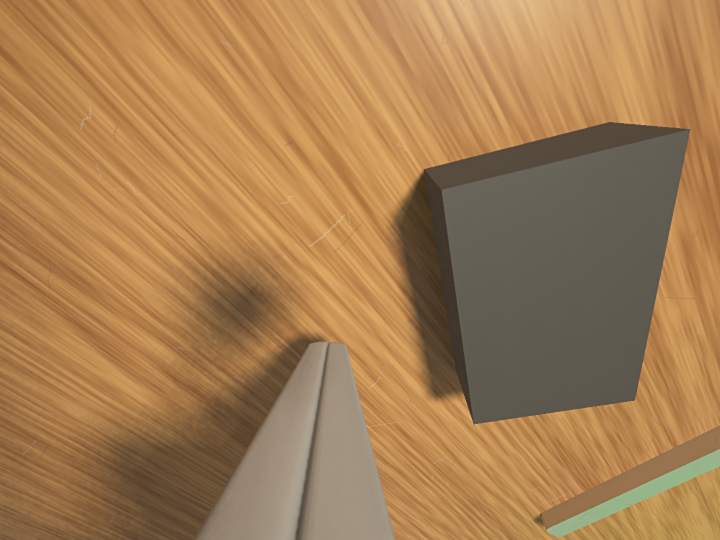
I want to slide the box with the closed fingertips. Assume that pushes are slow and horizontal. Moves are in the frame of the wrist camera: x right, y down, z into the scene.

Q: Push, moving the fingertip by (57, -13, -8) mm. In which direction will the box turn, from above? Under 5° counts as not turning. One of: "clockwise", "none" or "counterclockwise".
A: none

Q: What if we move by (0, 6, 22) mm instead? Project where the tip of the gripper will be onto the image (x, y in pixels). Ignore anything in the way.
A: (333, 348)

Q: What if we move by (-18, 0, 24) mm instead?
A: (290, 333)

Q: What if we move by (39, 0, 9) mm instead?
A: (436, 341)

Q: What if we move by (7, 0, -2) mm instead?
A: (347, 348)

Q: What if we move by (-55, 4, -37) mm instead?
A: (67, 404)

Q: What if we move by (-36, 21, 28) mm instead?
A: (249, 380)
